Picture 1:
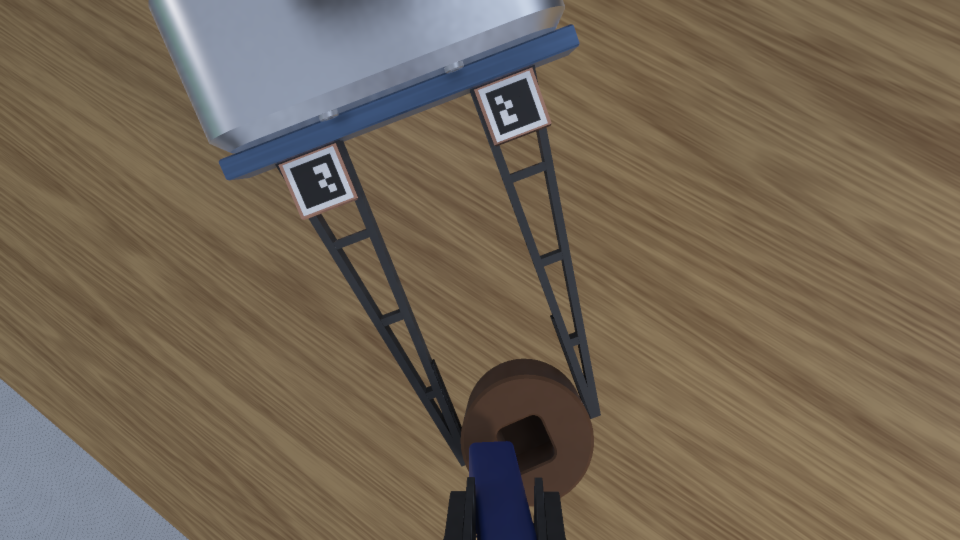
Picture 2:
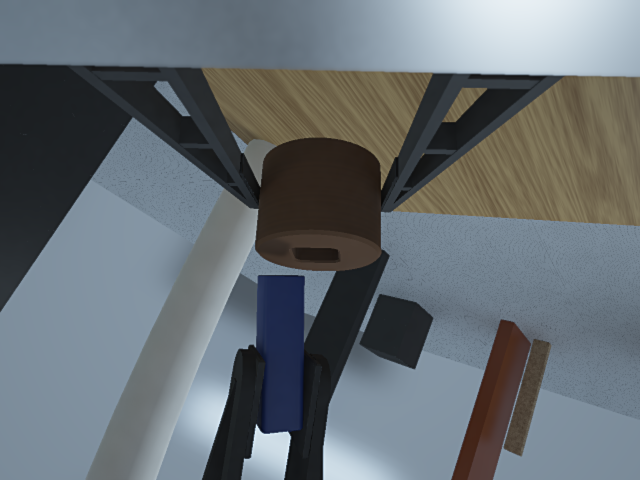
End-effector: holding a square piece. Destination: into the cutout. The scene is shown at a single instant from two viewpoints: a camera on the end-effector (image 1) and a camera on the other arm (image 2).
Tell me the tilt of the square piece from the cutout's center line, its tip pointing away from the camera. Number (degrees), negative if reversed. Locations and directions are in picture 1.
-13
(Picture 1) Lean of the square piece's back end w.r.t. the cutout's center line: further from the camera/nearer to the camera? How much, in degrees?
Further, 13°
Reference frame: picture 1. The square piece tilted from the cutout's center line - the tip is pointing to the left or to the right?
Left
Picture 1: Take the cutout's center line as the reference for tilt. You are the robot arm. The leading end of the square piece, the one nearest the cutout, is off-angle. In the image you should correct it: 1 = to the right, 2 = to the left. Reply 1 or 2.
1
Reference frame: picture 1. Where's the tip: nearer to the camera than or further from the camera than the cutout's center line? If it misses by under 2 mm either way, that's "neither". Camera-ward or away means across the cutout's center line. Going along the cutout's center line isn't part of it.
Further
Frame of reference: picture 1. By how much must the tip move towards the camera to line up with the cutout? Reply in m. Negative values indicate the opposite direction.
0.0025
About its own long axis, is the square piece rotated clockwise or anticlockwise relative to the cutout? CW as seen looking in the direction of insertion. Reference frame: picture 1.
Clockwise
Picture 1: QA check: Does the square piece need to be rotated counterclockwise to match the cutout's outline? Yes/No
Yes
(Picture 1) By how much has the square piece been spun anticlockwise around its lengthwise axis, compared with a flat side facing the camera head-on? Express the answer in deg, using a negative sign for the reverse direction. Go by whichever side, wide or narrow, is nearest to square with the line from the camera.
-10
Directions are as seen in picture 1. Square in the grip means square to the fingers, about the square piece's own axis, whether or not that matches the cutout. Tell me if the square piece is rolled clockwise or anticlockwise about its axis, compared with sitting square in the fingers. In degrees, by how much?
Clockwise, 1°
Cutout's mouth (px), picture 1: (525,444)
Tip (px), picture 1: (491,461)
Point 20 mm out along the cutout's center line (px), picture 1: (528,467)
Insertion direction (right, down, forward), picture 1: [0.02, -0.04, 1.00]
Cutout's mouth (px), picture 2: (315,255)
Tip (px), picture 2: (280,275)
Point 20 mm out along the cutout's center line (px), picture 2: (312,323)
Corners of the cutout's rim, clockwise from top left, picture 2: (289,248), (337,248), (338,262), (295,261)
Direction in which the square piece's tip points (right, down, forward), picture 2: [0.01, -1.00, 0.09]
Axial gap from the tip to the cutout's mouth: 0.0066 m
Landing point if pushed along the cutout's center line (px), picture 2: (282,253)
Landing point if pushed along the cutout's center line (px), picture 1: (491,453)
